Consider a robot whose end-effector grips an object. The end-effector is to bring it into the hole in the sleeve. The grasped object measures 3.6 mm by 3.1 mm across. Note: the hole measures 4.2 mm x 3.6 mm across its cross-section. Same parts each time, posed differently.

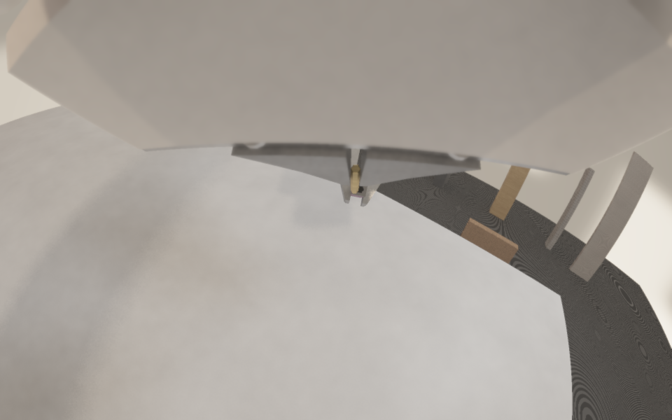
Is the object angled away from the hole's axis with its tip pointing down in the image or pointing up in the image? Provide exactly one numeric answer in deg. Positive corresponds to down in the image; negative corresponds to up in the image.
11

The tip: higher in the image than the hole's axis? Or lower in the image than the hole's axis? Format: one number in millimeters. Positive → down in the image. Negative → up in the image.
0.9
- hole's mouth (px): (360, 189)
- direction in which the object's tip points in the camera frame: [0.04, 0.16, 0.99]

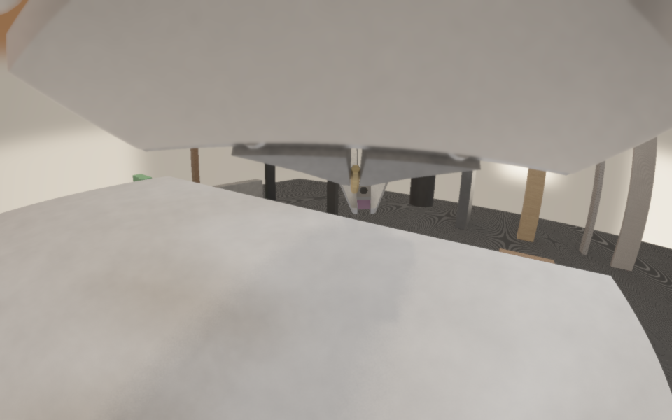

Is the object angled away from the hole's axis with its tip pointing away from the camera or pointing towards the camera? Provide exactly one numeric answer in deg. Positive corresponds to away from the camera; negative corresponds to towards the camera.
5

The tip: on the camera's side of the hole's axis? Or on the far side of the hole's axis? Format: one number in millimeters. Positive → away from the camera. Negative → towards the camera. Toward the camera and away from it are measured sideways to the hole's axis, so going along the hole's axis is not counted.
0.2
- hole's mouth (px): (363, 190)
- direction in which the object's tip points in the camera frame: [0.04, 0.16, 0.99]

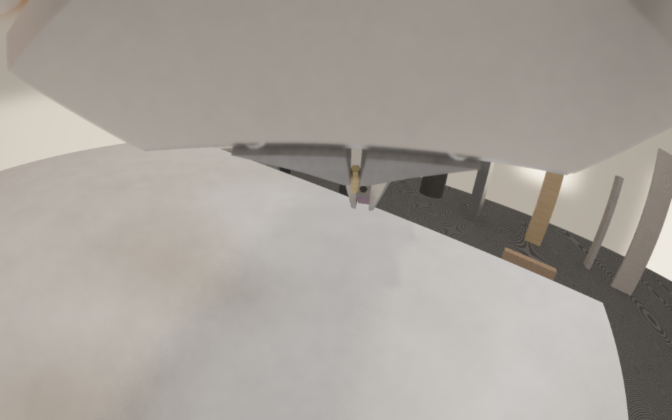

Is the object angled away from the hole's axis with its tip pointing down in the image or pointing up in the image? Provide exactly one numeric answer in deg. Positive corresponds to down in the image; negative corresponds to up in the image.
0

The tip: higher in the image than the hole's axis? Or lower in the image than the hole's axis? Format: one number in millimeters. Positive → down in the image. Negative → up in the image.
1.4
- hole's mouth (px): (363, 188)
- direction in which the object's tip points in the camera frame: [0.04, 0.16, 0.99]

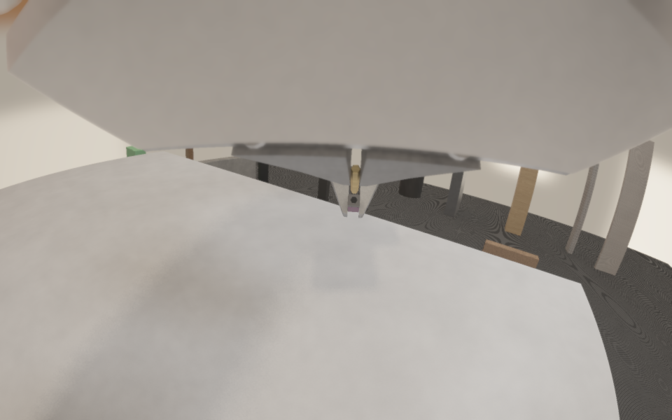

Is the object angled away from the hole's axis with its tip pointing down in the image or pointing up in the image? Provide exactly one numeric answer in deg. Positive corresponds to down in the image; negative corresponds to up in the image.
0

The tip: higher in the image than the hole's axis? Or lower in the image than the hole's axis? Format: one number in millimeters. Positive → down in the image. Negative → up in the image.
0.0
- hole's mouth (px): (353, 199)
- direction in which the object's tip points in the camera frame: [0.04, 0.16, 0.99]

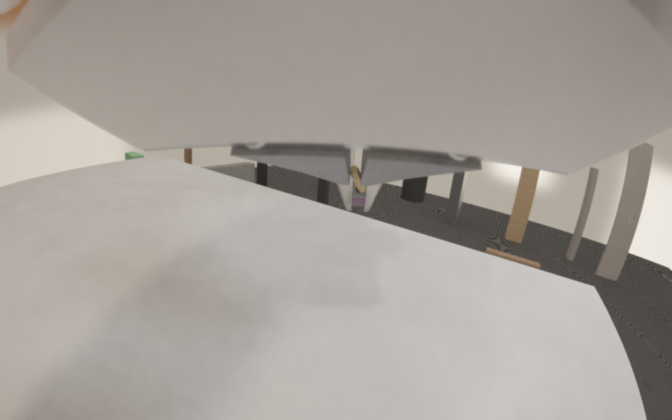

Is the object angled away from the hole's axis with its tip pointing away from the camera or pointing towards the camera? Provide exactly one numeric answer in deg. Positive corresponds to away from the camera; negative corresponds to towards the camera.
5

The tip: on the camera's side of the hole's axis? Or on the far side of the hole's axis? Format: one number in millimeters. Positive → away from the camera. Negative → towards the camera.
-0.4
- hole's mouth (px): (359, 189)
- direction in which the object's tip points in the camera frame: [0.17, 0.13, 0.98]

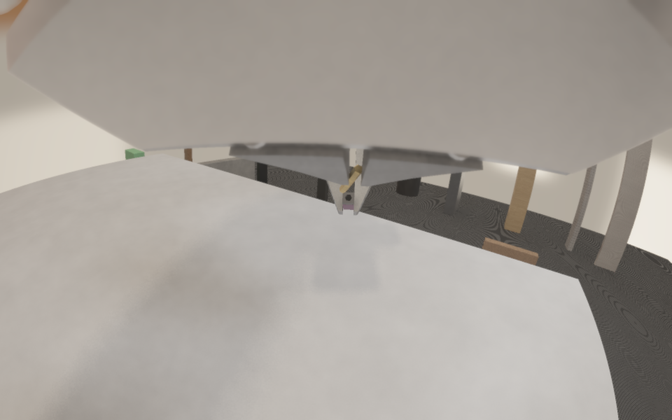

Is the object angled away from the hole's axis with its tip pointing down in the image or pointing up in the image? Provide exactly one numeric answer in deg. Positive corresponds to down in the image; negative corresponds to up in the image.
0

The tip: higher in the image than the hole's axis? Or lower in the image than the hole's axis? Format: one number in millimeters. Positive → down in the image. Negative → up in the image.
1.9
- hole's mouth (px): (348, 197)
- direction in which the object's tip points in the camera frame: [-0.17, 0.15, 0.97]

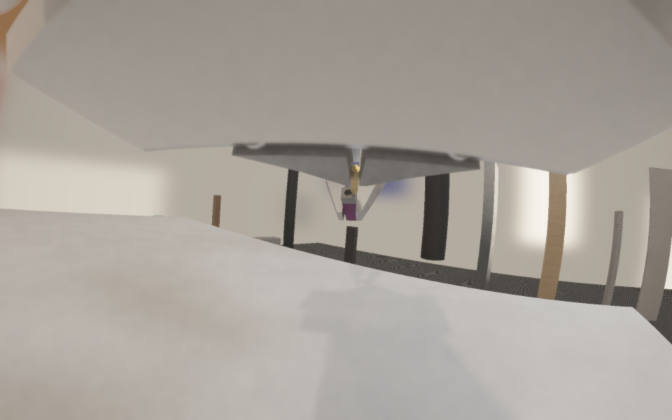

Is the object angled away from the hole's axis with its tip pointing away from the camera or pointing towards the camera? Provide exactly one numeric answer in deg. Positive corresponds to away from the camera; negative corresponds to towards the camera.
21

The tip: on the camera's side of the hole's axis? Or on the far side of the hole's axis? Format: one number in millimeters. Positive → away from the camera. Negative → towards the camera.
-1.1
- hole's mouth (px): (348, 192)
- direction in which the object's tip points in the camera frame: [0.04, 0.16, 0.99]
